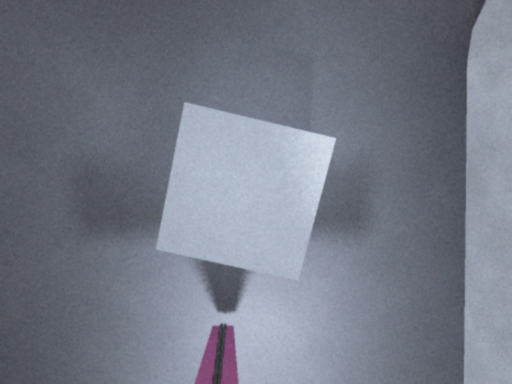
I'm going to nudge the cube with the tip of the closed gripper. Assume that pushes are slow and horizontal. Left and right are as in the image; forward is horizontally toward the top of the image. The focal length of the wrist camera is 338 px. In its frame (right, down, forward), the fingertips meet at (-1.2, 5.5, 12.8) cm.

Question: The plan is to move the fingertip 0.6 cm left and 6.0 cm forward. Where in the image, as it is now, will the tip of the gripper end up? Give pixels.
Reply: (205, 182)

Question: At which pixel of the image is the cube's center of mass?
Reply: (245, 184)

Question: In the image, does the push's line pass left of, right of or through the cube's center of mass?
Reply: Left of it

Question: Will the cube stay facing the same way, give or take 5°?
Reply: No
